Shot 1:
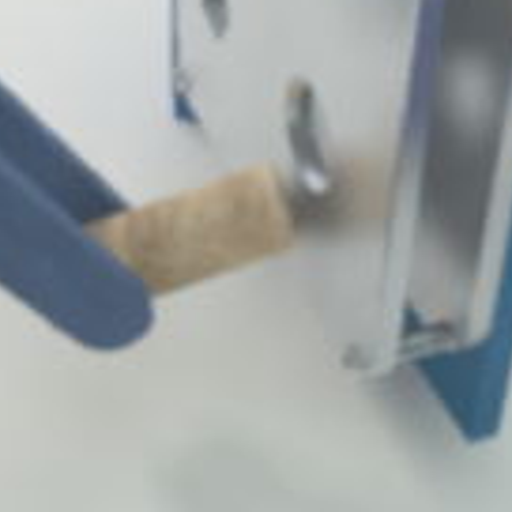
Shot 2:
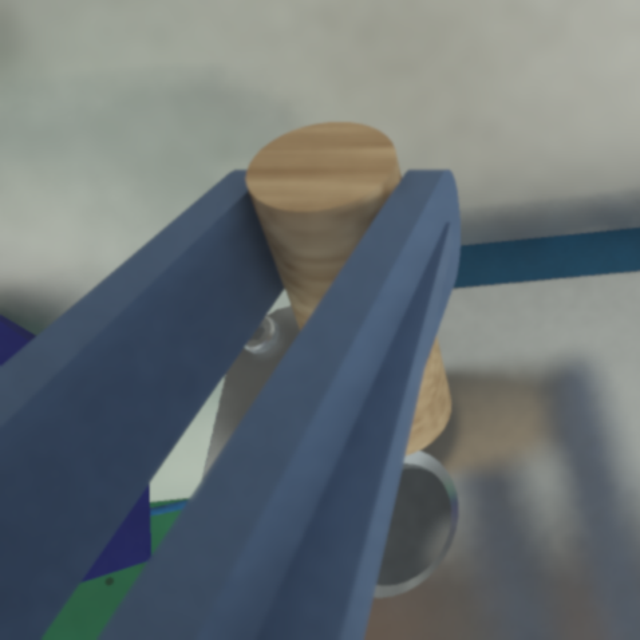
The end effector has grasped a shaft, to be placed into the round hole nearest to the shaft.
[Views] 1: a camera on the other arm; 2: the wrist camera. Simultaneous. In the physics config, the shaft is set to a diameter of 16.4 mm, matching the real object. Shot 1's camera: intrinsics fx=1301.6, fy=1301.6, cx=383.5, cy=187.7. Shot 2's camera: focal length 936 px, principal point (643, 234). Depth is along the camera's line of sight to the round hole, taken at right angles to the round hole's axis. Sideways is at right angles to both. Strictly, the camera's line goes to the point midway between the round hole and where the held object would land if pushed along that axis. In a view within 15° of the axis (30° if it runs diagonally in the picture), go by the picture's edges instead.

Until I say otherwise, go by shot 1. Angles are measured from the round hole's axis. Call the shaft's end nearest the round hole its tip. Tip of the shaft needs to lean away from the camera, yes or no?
Yes
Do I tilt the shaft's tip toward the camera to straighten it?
No.
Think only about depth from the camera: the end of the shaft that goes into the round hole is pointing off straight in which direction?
Toward the camera
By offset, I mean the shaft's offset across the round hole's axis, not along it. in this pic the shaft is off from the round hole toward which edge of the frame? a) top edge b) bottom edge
b
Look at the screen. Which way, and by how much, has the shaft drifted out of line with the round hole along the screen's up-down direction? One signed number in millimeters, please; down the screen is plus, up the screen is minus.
+11.1 mm
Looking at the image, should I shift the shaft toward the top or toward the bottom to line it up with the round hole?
Shift it toward the top of the image.
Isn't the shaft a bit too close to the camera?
No
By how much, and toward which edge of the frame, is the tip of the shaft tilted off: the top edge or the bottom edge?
7° toward the top edge
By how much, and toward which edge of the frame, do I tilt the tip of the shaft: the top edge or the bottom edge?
7° toward the bottom edge
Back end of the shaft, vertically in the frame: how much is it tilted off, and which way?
7°, down
